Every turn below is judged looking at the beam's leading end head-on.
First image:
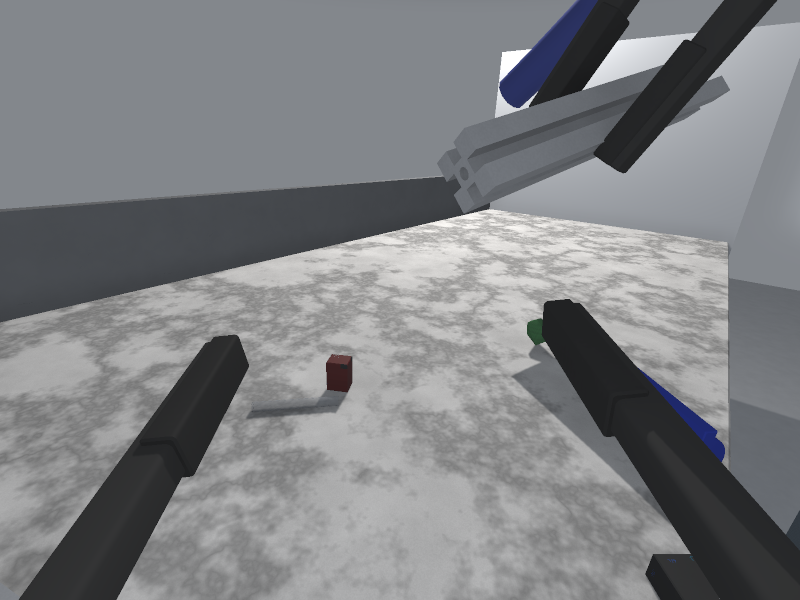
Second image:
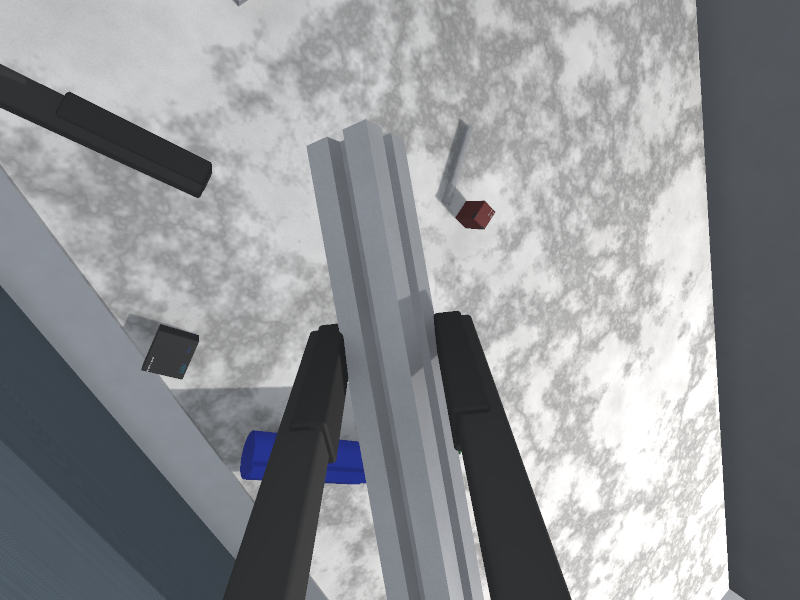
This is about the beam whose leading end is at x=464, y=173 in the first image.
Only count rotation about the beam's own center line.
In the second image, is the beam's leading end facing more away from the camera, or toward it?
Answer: away
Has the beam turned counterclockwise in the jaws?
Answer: no
